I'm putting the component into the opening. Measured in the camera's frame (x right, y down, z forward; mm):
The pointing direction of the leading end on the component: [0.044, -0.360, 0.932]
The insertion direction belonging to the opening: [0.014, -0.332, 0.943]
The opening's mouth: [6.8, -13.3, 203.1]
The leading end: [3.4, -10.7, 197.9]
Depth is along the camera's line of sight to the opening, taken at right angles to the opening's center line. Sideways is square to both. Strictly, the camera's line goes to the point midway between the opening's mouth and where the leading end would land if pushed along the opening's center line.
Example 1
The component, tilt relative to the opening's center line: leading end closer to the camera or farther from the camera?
closer
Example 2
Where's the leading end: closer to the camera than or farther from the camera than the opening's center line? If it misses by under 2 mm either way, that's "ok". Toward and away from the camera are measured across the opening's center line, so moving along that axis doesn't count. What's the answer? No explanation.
ok
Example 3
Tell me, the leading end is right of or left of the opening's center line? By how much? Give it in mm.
3.3 mm left
